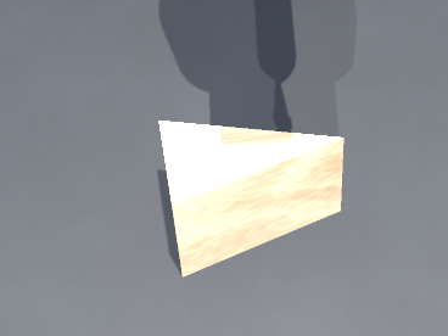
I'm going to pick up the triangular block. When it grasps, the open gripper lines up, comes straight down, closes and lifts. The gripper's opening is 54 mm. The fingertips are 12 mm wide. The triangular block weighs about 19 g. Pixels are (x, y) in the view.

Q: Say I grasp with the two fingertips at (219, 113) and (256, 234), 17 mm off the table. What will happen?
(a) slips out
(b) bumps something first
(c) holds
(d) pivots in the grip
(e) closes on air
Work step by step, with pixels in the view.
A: Way in: clear.
The fingers overlap it by 16 mm from their tips.
Width at the pads: 24 mm
Once gripped, the pads press on it about 20° from head-on.
Weight: about 19 g
Center of mass: (228, 191), 4 mm horizontally from the middle of where it's gripped
The pads can hold that.
Answer: c
